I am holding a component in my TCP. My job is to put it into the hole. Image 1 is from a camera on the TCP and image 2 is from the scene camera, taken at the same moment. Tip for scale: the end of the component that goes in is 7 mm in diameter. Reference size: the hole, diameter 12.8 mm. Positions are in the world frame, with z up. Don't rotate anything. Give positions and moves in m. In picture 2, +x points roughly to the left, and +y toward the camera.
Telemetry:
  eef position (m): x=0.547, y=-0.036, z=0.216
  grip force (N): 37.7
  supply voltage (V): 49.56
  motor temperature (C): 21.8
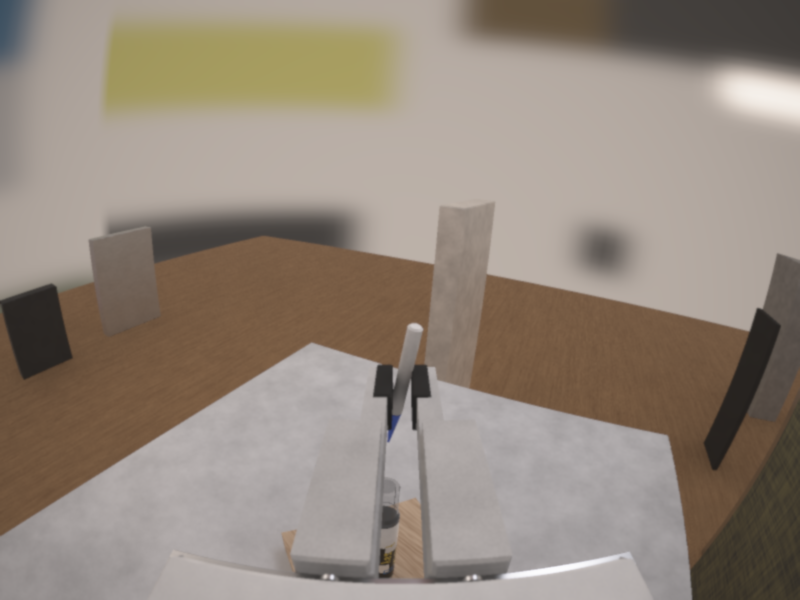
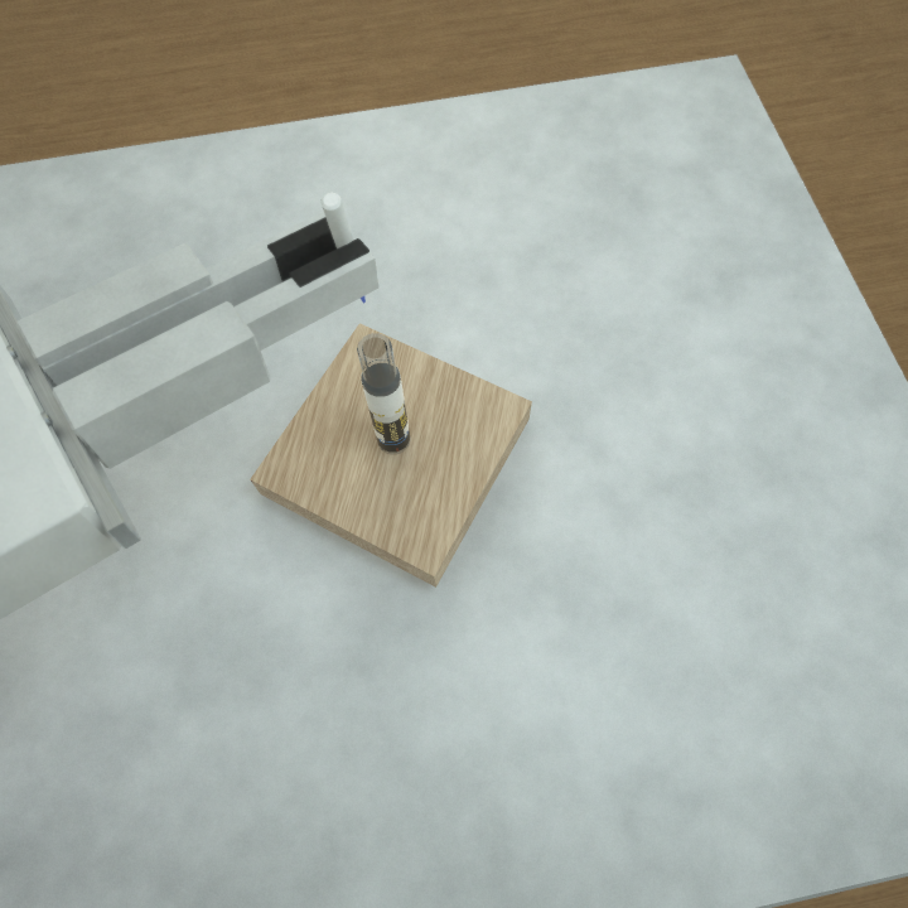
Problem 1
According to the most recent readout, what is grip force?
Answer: 37.7 N
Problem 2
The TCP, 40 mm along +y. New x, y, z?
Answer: x=0.547, y=0.004, z=0.216
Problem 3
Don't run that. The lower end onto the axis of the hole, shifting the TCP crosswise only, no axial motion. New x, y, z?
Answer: x=0.547, y=-0.036, z=0.216
